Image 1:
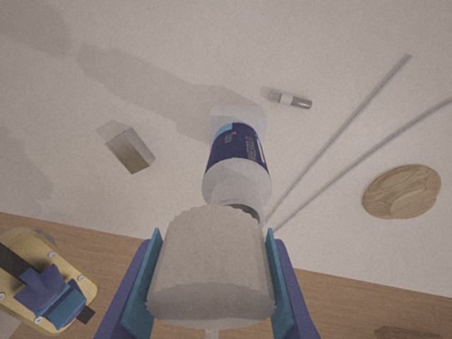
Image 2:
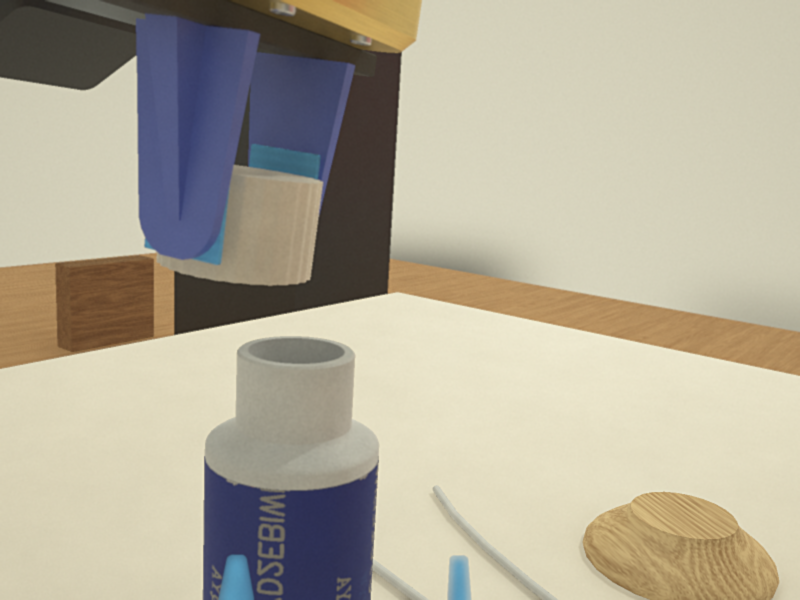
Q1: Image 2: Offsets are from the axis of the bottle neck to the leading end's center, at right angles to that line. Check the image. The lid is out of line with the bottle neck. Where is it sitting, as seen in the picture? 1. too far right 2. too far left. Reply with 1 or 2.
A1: 2
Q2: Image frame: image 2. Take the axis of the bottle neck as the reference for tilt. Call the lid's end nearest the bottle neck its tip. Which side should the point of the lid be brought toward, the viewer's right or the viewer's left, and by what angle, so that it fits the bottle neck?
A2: The viewer's right, 5°
